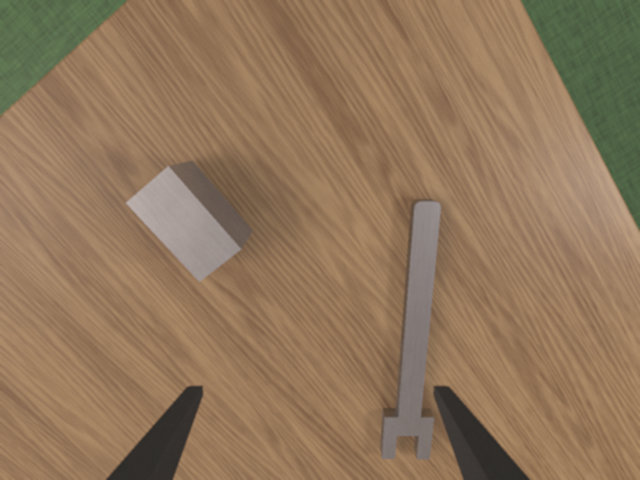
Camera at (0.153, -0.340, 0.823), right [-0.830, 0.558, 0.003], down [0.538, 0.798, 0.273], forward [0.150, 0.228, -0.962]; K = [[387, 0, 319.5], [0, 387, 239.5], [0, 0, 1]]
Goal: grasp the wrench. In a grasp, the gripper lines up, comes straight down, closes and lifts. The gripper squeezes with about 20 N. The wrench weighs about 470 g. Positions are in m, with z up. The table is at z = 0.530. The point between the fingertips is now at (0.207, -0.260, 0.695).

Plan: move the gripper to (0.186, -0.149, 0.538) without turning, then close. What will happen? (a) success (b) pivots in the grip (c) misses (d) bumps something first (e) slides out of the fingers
a

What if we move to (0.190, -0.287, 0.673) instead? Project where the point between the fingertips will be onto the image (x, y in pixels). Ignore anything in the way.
(317, 290)

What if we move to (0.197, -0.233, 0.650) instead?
(365, 360)

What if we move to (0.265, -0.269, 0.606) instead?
(234, 331)

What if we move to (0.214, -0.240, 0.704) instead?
(333, 451)
